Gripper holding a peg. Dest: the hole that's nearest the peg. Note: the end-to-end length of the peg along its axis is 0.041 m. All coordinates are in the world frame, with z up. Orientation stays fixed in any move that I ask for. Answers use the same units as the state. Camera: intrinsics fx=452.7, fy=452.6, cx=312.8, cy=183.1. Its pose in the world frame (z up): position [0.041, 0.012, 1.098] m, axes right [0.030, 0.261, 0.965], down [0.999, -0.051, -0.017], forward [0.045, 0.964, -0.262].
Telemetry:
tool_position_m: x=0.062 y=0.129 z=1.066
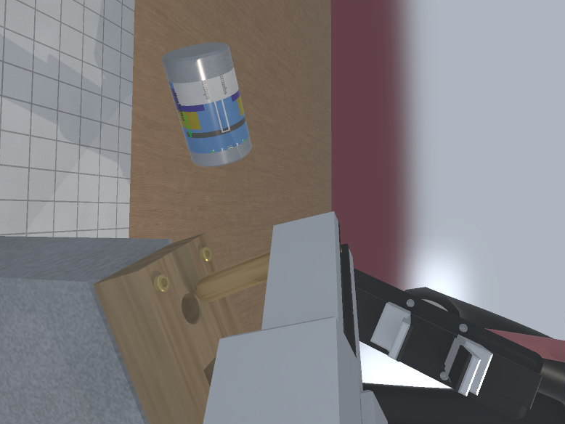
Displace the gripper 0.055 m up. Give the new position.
x=0.062 y=0.129 z=1.121
